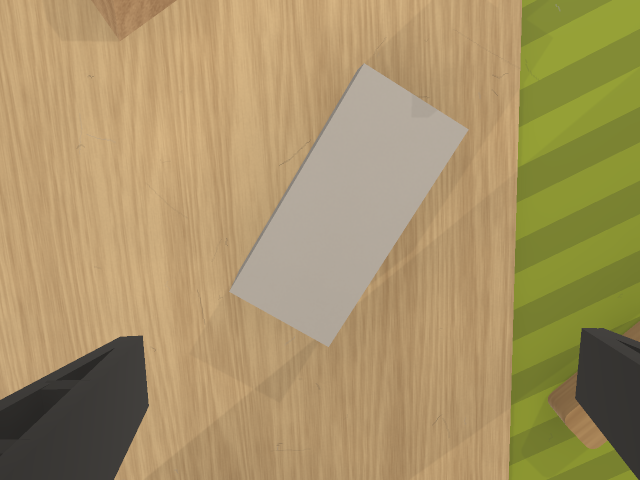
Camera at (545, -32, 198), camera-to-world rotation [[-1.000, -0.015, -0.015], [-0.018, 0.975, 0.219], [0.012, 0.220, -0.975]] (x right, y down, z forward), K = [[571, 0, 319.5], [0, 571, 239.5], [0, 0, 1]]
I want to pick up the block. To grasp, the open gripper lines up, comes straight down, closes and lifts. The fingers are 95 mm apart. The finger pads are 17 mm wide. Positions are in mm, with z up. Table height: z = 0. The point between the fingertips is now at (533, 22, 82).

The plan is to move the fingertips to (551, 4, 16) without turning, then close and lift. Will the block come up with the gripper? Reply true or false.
true

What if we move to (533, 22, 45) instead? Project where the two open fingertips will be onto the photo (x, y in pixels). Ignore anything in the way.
(183, 313) and (519, 307)

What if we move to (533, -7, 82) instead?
(139, 240) and (594, 233)

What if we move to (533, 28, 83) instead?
(146, 395) and (576, 388)

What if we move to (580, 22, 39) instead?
(28, 303) and (354, 298)

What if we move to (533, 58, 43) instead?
(188, 422) and (505, 417)

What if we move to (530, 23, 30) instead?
(204, 298) and (511, 293)

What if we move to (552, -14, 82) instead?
(43, 208) and (506, 201)

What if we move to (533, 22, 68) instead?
(162, 345) and (552, 339)
